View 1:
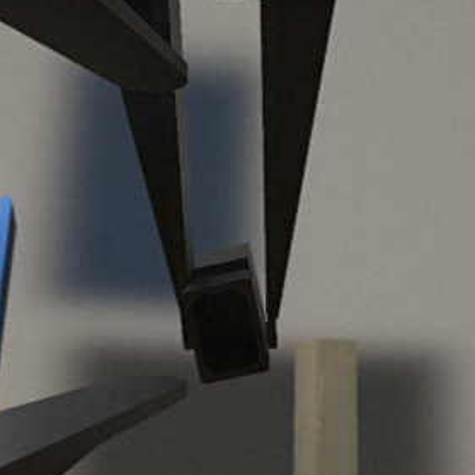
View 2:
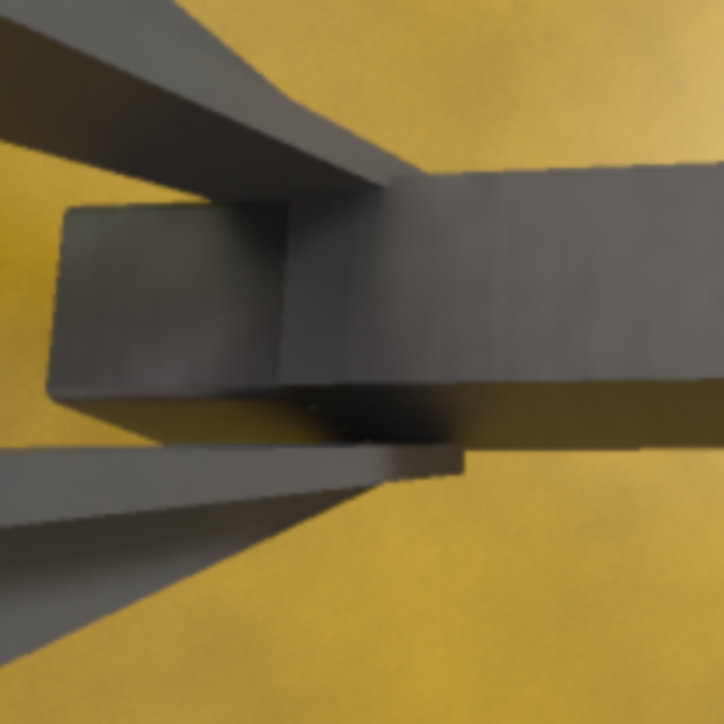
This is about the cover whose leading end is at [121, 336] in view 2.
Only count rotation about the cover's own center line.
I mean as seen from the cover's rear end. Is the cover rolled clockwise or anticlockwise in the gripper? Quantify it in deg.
10.9° clockwise

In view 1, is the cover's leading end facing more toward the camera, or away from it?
toward

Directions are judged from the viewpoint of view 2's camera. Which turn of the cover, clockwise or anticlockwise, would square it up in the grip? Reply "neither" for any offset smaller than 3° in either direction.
anticlockwise

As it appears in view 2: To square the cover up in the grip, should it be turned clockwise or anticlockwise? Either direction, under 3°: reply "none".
anticlockwise
